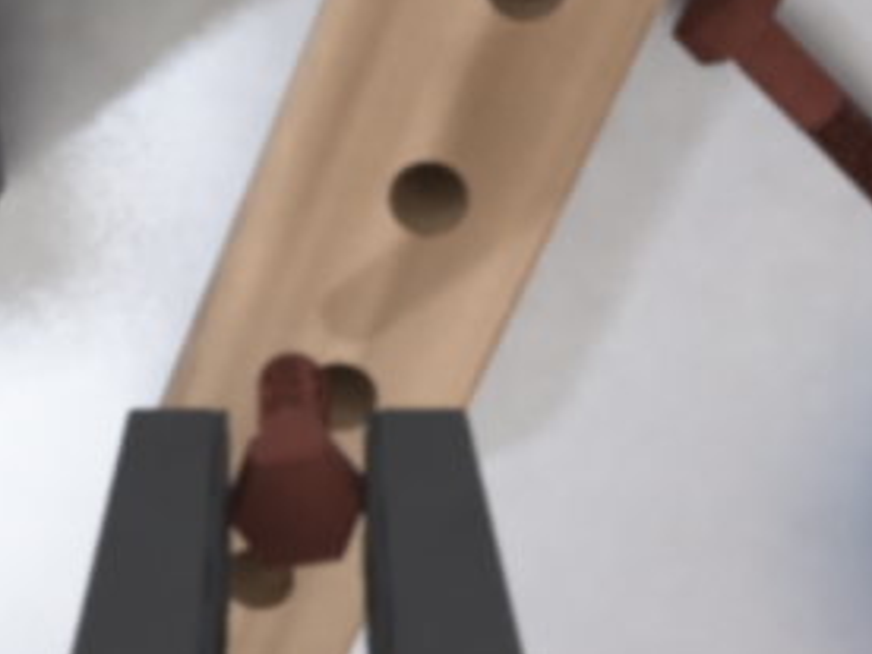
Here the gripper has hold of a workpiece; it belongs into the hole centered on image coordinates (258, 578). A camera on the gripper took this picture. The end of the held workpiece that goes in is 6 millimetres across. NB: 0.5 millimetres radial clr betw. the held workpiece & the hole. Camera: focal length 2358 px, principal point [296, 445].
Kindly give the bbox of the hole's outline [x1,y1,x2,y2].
[221, 546, 295, 610]

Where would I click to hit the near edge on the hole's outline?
[265, 547]

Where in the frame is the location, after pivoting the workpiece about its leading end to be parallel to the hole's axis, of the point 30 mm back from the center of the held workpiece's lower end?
[253, 557]

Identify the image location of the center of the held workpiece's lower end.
[291, 382]

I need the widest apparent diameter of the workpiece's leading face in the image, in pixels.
67 px

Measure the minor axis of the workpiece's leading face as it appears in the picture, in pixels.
63 px

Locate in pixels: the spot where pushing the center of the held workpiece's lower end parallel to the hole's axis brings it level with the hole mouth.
[299, 346]

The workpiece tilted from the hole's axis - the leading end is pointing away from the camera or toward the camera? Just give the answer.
away

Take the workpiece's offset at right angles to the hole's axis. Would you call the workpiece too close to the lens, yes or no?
Yes

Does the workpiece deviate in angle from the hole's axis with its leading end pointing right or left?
left

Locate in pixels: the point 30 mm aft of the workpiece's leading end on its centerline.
[296, 498]
